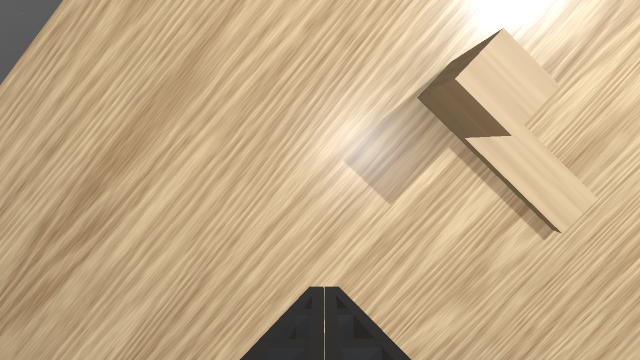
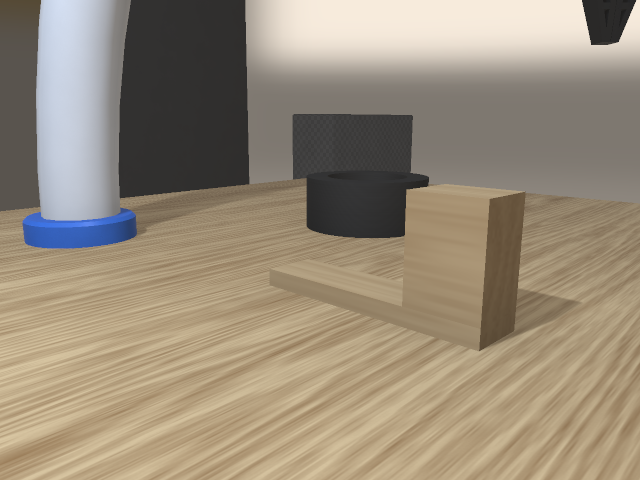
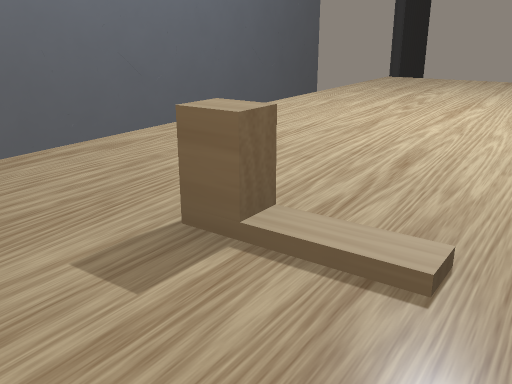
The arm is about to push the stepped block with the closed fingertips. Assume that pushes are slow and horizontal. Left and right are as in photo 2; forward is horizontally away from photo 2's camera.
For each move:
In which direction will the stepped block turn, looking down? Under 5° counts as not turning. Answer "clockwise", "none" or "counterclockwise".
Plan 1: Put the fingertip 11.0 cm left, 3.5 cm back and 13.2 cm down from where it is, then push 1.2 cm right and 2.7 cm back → clockwise
